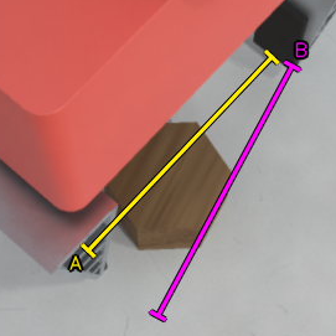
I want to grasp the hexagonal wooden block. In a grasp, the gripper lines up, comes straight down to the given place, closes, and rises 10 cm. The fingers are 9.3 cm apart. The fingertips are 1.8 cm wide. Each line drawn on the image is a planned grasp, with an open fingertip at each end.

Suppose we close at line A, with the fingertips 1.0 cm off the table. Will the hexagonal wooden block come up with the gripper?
Yes.
